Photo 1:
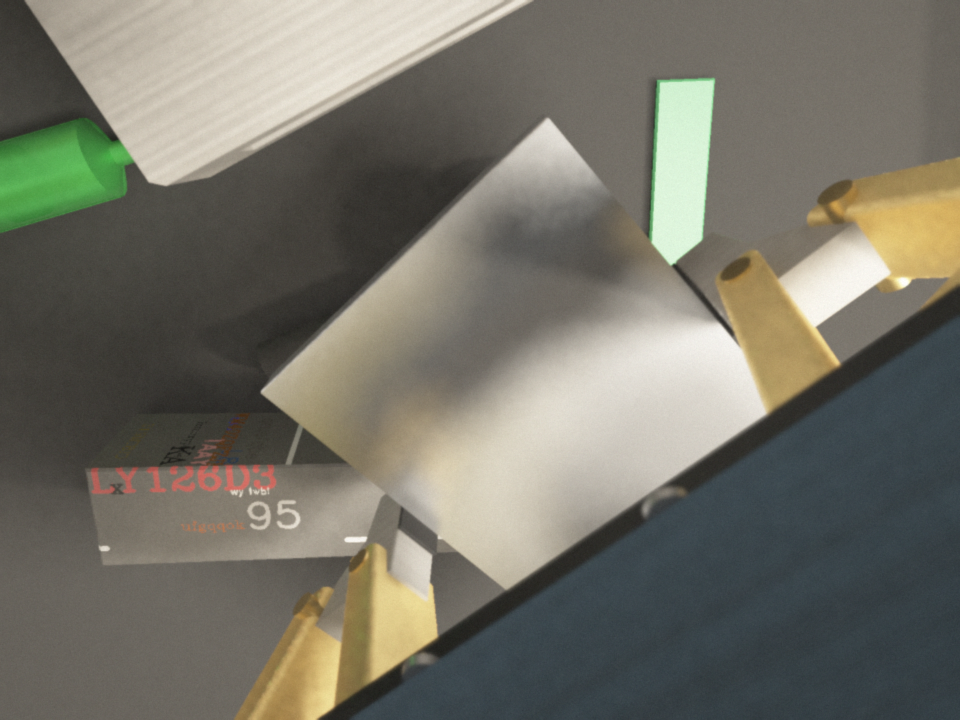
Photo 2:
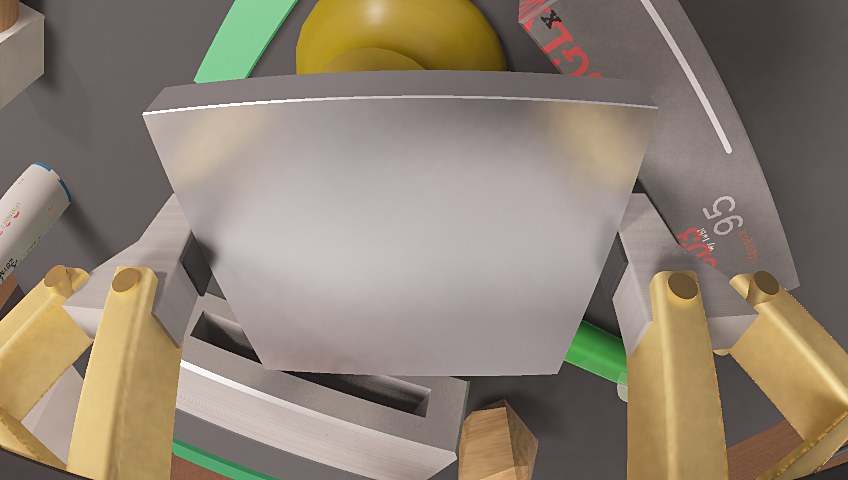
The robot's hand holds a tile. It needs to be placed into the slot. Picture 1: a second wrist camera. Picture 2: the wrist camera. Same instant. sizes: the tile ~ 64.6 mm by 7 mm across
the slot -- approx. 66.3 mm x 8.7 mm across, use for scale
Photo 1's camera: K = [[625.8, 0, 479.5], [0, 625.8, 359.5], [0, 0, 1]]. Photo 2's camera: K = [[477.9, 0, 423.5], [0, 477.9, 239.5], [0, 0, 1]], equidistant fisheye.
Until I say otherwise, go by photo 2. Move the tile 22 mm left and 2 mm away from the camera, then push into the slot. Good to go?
No. Tilt the tile's back end 17 degrees right, pivoting on its leading end. Roll it 10 degrees clockwise, as seen from its back end. Then make that move, and guide it straight in.
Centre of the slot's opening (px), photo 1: (440, 44)
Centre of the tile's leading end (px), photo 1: (392, 261)
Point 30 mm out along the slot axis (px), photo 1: (525, 225)
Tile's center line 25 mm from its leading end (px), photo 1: (497, 363)
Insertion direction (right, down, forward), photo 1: [-0.45, -0.82, -0.35]
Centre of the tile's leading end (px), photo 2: (409, 362)
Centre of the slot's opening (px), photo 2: (309, 365)
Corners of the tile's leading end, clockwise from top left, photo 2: (271, 343), (553, 347), (557, 374), (265, 369)
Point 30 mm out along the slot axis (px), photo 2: (319, 308)
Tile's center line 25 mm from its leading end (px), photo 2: (404, 293)
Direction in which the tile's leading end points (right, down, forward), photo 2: [0.01, 0.69, 0.73]
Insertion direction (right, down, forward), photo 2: [-0.27, 0.62, 0.73]
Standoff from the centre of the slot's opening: 25 mm
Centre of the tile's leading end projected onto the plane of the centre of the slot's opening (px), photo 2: (386, 400)
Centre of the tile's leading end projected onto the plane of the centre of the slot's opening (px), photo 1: (309, 114)
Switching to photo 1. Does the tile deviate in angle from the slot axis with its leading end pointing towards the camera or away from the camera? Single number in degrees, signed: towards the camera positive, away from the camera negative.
0
